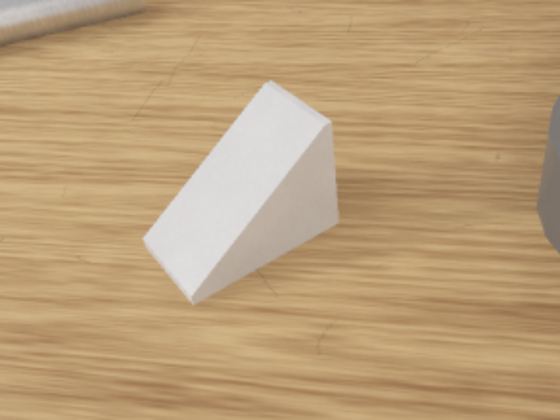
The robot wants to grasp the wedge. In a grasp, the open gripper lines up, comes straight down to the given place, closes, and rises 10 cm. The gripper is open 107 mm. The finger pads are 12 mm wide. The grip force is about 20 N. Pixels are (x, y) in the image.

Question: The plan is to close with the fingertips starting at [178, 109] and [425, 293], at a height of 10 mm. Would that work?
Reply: Yes.
